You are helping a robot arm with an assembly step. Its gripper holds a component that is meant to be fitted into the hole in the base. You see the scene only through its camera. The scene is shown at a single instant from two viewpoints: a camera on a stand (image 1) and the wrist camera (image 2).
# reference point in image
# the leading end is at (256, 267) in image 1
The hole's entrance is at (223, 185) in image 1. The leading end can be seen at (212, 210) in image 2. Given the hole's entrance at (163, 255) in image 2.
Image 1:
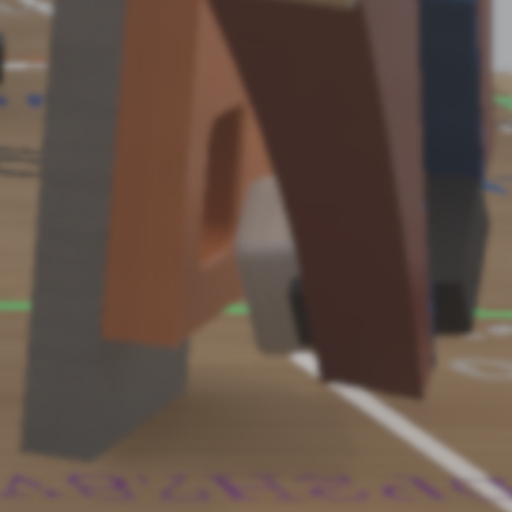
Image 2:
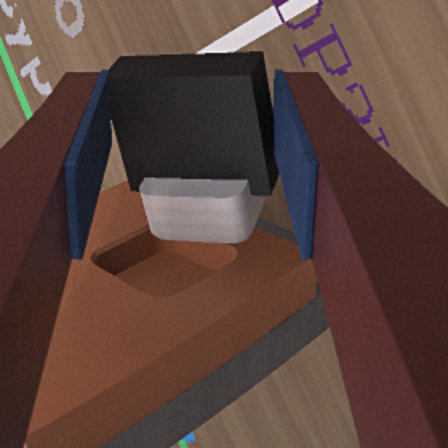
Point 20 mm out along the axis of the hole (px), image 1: (375, 204)
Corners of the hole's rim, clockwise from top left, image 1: (210, 123), (246, 104), (235, 244), (199, 268)
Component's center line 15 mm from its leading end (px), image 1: (371, 259)
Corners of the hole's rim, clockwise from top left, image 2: (86, 256), (165, 218), (241, 252), (162, 299)
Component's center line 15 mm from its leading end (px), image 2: (196, 137)
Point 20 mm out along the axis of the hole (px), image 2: (158, 149)
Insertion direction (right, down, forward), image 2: [0.03, 0.96, 0.27]
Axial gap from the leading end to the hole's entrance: 6 mm
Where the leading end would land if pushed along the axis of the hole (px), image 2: (213, 239)
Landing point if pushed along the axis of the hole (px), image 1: (212, 261)

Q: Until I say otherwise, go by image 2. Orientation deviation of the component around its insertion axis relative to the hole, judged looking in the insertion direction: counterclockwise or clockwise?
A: counterclockwise

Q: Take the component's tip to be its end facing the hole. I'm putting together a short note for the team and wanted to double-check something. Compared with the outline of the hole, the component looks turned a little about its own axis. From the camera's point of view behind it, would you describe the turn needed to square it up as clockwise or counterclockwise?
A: Clockwise

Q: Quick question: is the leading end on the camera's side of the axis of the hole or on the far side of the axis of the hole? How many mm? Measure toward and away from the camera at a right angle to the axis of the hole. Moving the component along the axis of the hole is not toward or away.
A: 5 mm to the far side

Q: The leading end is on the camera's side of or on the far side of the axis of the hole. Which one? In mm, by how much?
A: 5 mm to the far side

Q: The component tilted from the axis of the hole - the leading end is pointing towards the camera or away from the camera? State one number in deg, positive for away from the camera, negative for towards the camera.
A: 7

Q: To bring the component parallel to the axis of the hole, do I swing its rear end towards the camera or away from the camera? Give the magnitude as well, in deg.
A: 7° away

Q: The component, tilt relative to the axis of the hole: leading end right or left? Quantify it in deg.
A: 9° right

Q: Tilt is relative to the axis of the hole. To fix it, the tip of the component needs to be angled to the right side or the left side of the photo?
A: It needs to be angled to the left side.

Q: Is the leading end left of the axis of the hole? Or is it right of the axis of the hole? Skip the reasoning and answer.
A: Right

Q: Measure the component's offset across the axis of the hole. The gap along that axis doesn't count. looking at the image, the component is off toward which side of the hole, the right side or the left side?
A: the right side

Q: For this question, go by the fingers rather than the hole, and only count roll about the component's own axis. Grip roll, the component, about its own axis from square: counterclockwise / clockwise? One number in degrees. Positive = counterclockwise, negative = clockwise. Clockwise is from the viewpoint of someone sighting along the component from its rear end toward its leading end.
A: -18

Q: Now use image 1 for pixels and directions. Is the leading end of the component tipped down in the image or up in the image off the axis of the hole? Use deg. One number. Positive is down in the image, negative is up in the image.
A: 11
